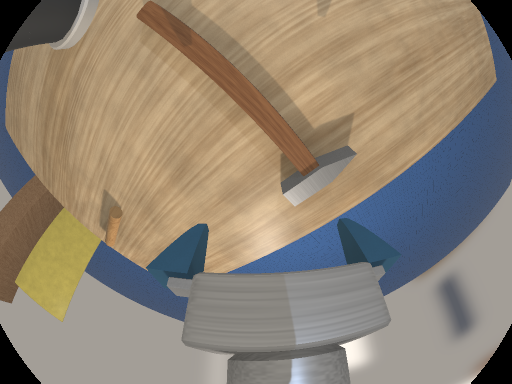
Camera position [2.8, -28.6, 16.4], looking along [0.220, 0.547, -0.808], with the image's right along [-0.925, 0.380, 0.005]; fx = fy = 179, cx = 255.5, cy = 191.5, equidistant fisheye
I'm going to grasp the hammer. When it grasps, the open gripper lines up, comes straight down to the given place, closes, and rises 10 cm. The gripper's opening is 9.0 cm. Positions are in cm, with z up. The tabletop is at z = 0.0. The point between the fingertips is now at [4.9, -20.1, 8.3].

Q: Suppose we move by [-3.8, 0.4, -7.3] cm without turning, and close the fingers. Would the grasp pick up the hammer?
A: No.

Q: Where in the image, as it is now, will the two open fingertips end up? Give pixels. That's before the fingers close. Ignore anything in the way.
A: [259, 162] and [346, 162]

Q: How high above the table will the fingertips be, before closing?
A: 1.1 cm

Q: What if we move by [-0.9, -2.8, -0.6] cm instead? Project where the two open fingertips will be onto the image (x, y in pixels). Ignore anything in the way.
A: [198, 185] and [344, 181]

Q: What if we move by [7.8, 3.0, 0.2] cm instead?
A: [160, 264] and [252, 270]
